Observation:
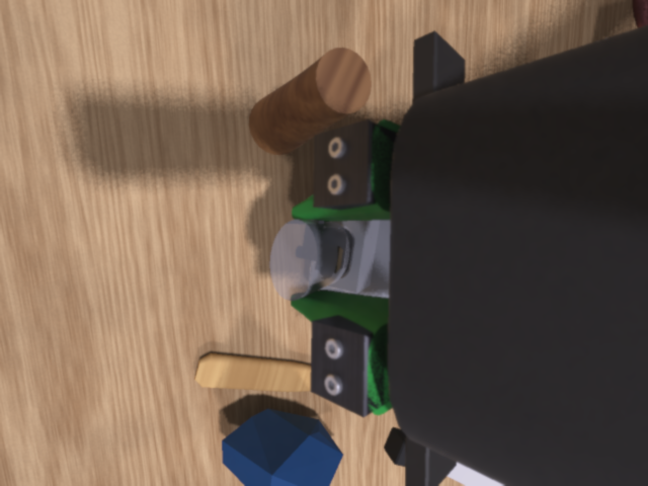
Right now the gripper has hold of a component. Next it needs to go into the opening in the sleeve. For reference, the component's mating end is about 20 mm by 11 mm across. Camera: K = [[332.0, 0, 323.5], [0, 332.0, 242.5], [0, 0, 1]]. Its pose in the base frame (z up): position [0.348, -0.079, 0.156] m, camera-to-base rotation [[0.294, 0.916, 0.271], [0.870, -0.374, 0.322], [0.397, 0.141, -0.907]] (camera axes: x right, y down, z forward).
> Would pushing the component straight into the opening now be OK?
Yes. It's lined up and straight, so push it straight in.
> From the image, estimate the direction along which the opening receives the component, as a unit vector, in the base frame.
[0.33, 0.63, -0.70]
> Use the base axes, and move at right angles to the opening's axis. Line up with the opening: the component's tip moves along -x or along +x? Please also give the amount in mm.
0.0 mm
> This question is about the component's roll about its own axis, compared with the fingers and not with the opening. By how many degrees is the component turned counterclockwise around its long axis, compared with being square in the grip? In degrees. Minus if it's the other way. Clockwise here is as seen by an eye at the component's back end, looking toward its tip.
-8
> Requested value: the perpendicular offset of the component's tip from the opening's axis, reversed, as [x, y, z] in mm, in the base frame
[0.0, 0.0, 0.0]
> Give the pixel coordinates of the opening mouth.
(337, 252)
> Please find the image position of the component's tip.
(337, 252)
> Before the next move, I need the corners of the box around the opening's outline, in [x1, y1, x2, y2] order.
[322, 227, 352, 276]
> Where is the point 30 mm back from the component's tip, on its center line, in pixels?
(306, 257)
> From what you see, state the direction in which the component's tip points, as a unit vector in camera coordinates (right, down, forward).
[0.37, -0.04, 0.93]
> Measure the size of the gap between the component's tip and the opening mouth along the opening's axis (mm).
0.2 mm
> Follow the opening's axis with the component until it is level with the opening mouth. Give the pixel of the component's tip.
(337, 252)
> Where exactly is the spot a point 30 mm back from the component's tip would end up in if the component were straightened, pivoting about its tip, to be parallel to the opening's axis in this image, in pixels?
(306, 257)
